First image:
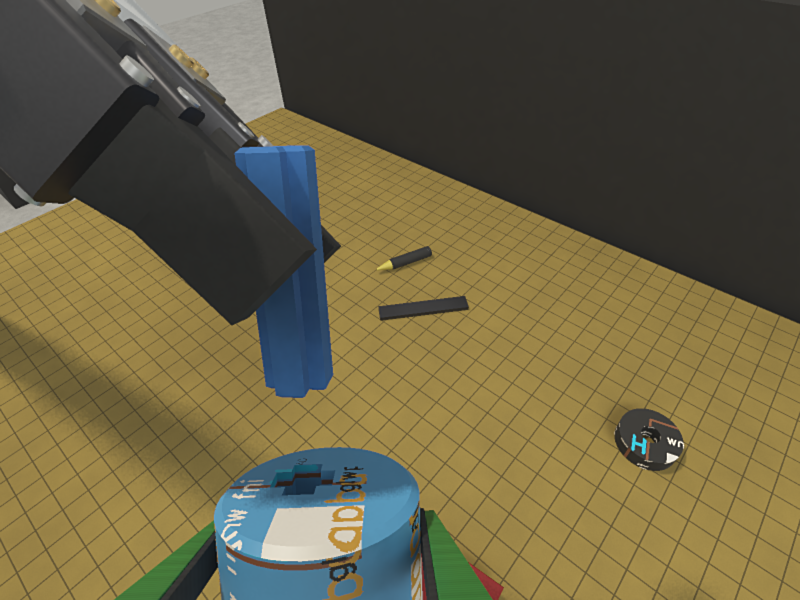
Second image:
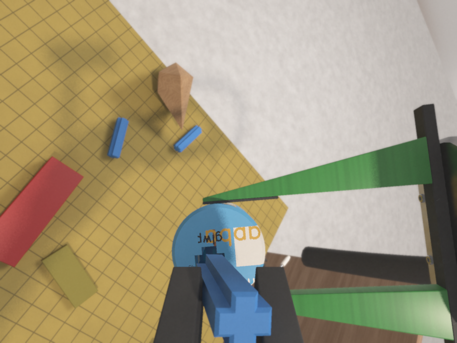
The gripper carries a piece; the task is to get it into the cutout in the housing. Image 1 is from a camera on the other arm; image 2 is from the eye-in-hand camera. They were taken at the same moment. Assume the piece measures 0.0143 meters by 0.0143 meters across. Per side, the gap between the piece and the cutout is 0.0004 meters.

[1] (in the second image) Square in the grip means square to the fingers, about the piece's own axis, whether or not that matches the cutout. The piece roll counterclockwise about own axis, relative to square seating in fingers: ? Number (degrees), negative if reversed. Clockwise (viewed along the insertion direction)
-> -3
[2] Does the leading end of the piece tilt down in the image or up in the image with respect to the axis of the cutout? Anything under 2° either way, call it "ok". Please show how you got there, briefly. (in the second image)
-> Leading end at (212, 271)
50 mm back along its center line: (241, 317)
If it were straight, that would be at (201, 322)
The difference has a component of 3.0 px up in the image
At about 4.12 px/mm, that's 3.0 / 4.12 = 0.7 mm
Its tail end leans asin(0.7 / 50) = 1° that way, so its leading end points down in the image
=> ok
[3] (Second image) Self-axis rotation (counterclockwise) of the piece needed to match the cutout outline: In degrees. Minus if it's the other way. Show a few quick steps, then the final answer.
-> Across its leading end, its midline runs from (197, 271) to (227, 271)
Matched to the cutout, that would run from (197, 273) to (227, 269)
So it's rolled about 8° clockwise
=> 8
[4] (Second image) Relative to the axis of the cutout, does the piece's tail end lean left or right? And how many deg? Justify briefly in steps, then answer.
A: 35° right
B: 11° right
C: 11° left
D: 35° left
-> Leading end at (212, 271)
50 mm back along its center line: (241, 317)
If it were straight, that would be at (201, 322)
The difference has a component of 39.0 px right
At about 3.97 px/mm, that's 39.0 / 3.97 = 9.8 mm
Its tail end leans asin(9.8 / 50) = 11° that way, so its leading end points left
=> B
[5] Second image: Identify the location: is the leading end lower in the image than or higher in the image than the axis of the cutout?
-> higher
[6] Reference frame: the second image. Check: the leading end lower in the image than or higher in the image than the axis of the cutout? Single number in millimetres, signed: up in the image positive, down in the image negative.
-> 1.5
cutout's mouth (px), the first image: (303, 478)
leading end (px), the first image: (300, 384)
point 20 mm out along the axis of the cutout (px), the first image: (298, 400)
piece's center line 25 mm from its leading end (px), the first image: (289, 282)
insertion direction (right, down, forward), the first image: [0.03, 0.99, 0.13]
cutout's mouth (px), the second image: (210, 261)
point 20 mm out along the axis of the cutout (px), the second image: (207, 272)
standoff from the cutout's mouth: 25.0 mm
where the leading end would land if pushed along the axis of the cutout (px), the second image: (215, 258)
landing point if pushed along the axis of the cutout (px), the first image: (306, 484)
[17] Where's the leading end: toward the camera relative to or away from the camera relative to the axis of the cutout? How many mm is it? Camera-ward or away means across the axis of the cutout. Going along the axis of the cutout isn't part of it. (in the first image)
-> 2.9 mm toward
